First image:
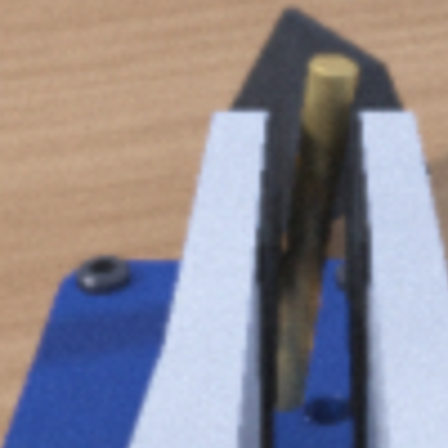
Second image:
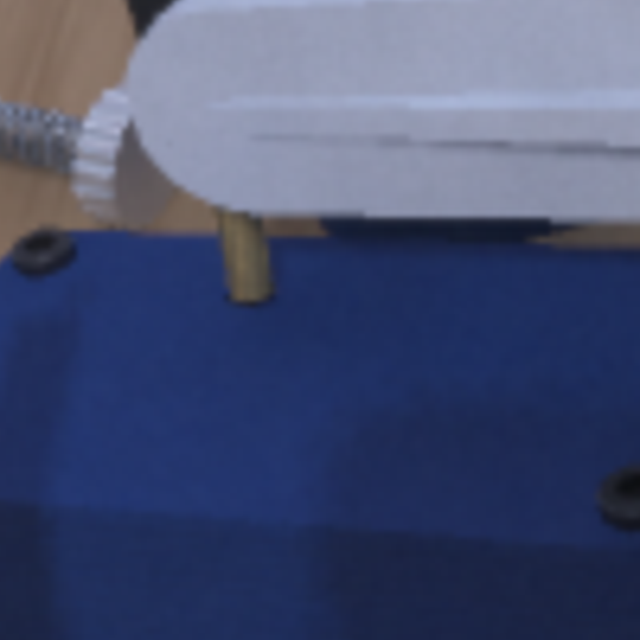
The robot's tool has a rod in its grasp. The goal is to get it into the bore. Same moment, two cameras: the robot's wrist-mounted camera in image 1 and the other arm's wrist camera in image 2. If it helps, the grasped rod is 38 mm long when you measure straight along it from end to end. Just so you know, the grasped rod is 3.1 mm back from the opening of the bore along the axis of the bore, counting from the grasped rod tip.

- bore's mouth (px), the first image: (327, 408)
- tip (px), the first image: (283, 400)
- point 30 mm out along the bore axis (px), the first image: (327, 158)
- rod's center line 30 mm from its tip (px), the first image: (321, 144)
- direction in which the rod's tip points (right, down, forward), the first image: [-0.13, 0.86, 0.49]
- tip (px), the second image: (252, 293)
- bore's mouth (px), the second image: (251, 290)
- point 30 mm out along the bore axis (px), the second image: (182, 31)
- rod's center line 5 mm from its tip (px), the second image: (244, 248)
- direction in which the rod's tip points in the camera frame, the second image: [0.13, 0.89, 0.44]
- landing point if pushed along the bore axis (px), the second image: (259, 319)
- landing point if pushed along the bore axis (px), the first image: (283, 423)
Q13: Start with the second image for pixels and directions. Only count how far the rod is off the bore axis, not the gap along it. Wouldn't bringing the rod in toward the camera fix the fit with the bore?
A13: No
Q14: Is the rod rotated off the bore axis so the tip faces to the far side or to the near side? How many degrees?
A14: near side, 6.7 degrees
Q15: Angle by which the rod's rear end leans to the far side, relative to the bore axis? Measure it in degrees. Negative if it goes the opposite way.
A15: 6.7
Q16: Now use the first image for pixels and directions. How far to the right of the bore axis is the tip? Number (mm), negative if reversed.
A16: -4.7
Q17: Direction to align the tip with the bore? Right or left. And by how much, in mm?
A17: right, 4.7 mm
